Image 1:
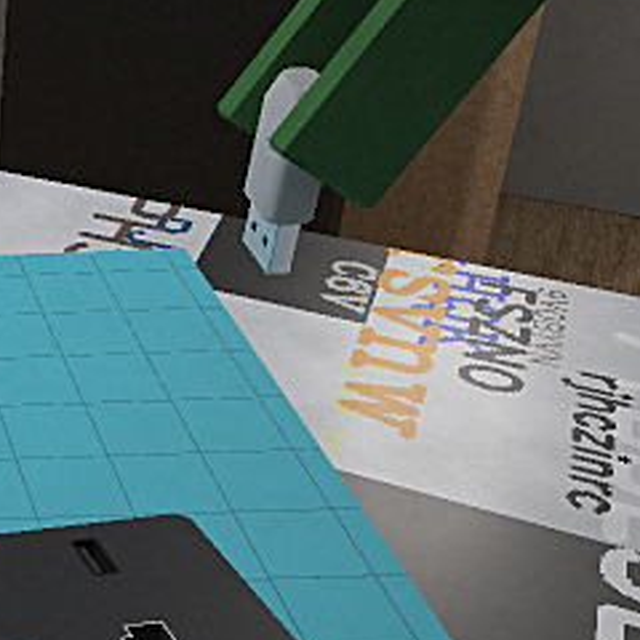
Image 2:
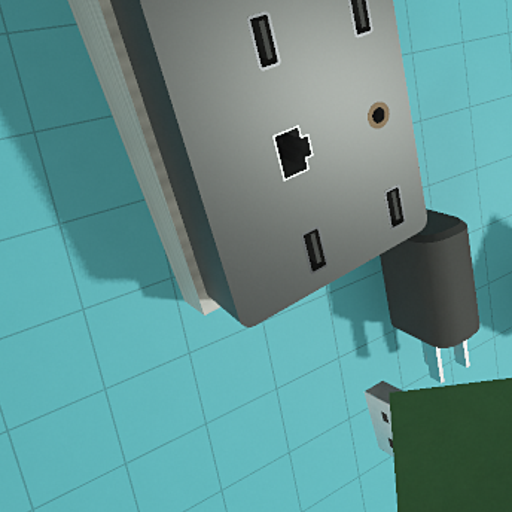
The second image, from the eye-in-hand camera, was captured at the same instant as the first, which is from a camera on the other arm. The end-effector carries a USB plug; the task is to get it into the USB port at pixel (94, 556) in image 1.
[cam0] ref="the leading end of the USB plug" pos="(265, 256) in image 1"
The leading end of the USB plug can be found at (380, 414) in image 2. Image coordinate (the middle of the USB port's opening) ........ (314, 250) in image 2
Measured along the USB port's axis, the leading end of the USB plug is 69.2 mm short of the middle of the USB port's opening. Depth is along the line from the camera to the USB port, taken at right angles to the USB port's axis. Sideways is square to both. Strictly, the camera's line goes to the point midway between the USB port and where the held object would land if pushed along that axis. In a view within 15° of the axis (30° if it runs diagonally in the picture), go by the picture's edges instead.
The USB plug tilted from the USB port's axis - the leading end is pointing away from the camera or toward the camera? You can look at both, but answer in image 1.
away

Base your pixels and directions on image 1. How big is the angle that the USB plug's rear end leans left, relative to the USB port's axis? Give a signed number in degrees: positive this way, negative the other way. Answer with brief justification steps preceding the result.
Leading end at (265, 256)
30 mm back along its center line: (296, 124)
If it were straight, that would be at (277, 111)
The difference has a component of 18.2 px right
At about 5.81 px/mm, that's 18.2 / 5.81 = 3.1 mm
Its rear end leans asin(3.1 / 30) = 6° that way, so its leading end points left
Answer: -6

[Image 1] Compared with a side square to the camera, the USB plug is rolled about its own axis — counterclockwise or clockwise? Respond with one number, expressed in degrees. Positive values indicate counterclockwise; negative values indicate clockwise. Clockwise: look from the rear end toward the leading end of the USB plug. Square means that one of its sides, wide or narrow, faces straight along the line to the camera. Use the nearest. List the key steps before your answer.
Across its leading end, its midline runs from (254, 257) to (276, 256)
Square to the camera, that would run from (253, 254) to (277, 259)
So it's rolled about 29° counterclockwise
Answer: 29
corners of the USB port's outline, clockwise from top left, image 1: (72, 541), (93, 539), (117, 571), (95, 574)
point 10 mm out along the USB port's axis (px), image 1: (96, 516)
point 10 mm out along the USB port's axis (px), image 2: (334, 262)
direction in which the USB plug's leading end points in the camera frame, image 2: [-0.60, -0.04, 0.80]
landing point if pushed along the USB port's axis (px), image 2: (214, 281)
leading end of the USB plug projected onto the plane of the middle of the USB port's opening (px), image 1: (240, 556)

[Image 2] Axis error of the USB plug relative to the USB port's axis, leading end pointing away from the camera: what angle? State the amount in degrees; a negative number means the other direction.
11
